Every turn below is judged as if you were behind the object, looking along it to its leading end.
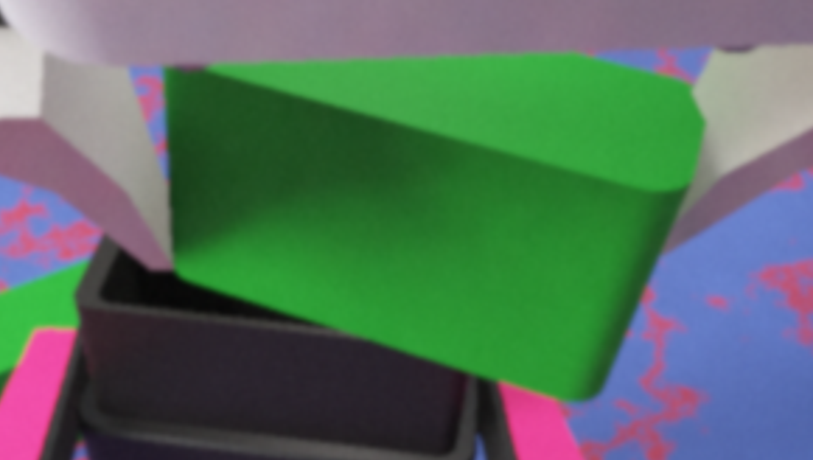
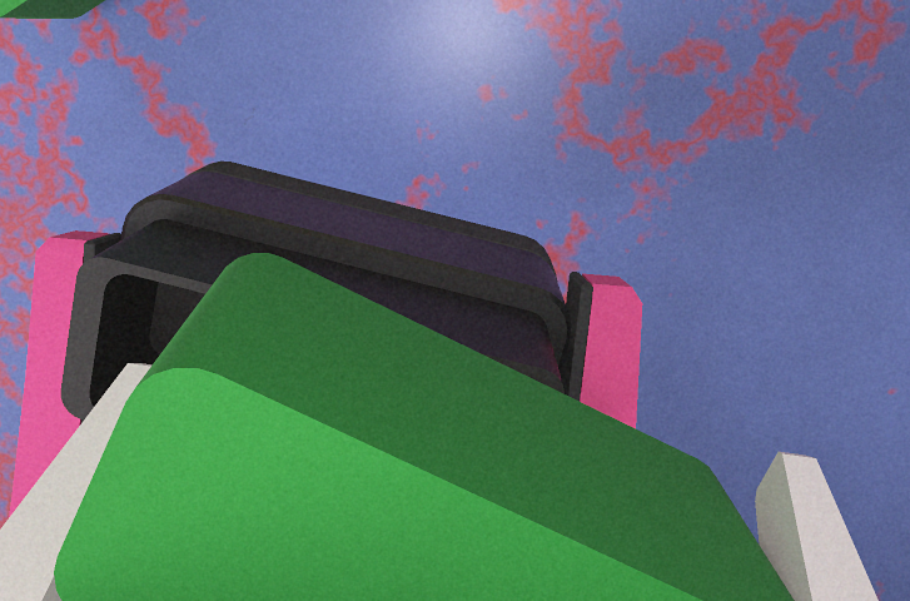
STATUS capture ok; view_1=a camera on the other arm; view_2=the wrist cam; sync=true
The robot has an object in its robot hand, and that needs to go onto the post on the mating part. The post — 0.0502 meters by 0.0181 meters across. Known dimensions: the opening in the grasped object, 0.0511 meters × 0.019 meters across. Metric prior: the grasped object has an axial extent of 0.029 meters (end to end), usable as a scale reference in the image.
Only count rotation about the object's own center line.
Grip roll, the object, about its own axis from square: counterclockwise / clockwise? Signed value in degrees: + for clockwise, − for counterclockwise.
21.5
